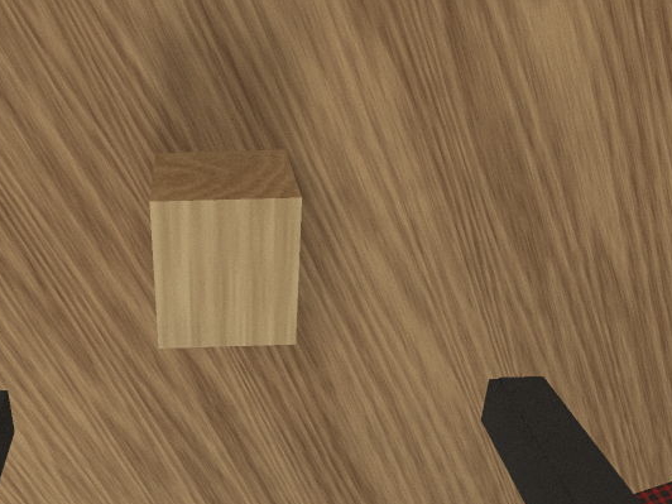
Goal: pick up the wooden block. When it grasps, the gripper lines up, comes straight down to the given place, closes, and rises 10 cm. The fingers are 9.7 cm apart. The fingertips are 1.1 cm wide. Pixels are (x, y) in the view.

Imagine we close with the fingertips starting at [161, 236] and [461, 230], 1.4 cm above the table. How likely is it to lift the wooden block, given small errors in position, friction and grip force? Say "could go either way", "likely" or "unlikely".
could go either way
